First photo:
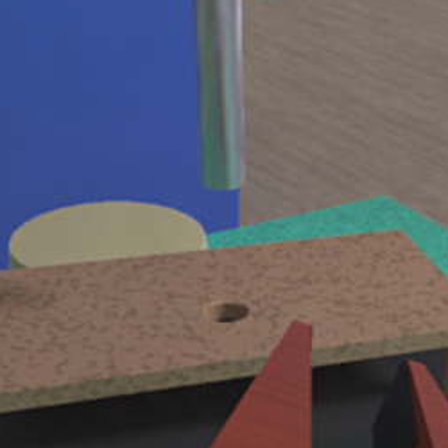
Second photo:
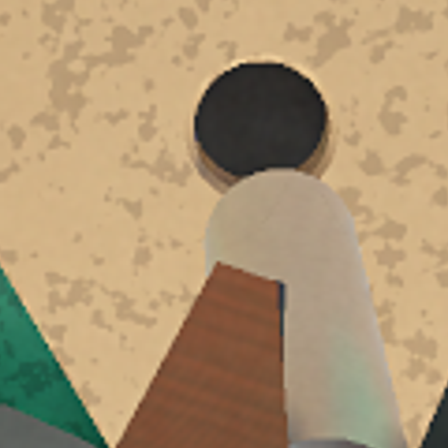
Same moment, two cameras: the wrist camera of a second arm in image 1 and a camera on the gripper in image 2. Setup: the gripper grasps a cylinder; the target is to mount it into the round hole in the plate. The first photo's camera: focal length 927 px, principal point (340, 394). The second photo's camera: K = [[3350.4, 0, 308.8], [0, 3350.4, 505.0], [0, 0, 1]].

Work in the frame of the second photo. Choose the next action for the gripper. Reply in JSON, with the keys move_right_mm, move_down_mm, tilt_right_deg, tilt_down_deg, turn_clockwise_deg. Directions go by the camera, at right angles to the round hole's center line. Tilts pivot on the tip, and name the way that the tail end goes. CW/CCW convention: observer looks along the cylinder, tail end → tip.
{"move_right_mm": 0.0, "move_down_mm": 0.0, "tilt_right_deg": 0, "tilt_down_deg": 0, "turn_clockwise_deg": 0}
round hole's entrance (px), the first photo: (225, 311)
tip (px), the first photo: (222, 182)
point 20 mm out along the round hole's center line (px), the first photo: (223, 231)
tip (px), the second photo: (280, 244)
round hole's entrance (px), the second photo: (262, 130)
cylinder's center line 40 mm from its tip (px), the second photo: (311, 442)
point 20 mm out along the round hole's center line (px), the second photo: (273, 198)
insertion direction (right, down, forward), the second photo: [-0.05, -0.33, 0.94]
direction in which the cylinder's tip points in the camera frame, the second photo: [-0.05, -0.33, 0.94]
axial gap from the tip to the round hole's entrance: 31.6 mm
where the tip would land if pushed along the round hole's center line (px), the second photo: (262, 130)
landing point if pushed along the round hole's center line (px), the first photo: (225, 311)
